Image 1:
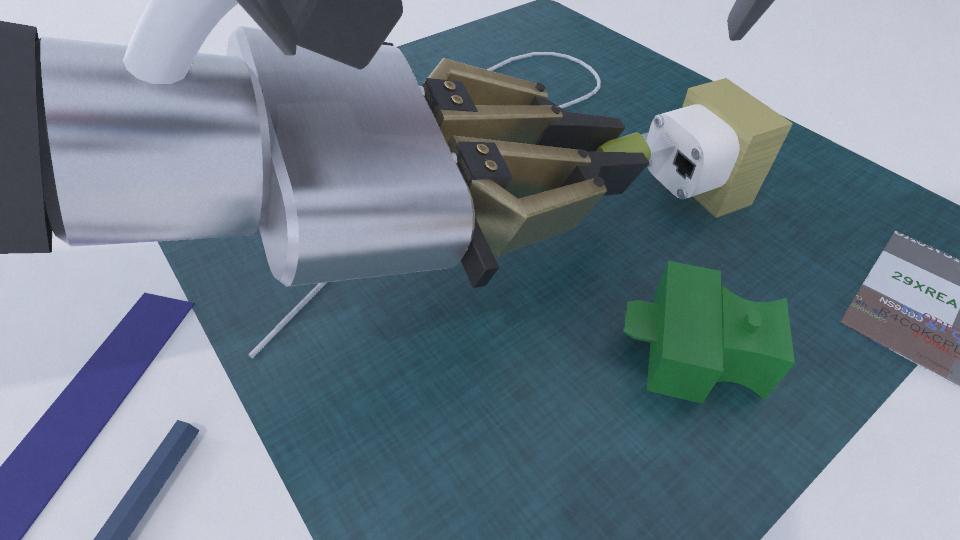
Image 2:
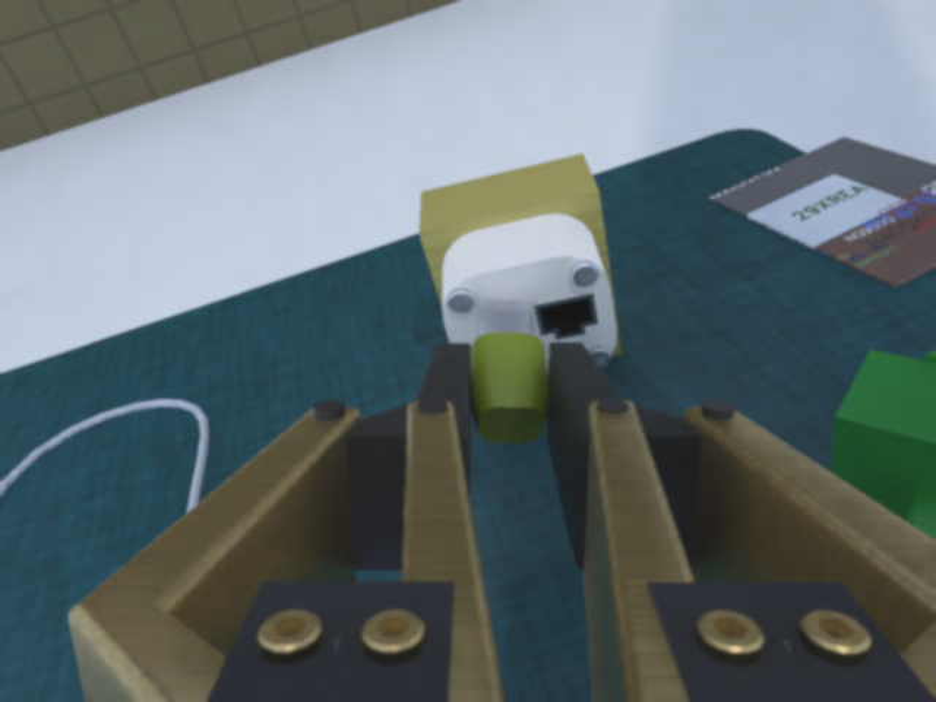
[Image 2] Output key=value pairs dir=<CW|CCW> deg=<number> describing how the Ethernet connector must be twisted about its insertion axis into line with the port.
dir=CCW deg=15.3

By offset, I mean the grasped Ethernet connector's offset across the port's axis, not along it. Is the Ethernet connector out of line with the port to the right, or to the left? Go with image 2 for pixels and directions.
left

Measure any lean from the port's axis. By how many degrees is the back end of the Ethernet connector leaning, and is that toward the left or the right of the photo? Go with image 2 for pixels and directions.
2.7°, toward the left.

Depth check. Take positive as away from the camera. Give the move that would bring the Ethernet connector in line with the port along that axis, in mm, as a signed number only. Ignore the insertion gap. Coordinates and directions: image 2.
+4.7

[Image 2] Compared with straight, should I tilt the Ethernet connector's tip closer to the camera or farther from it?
Farther from the camera.
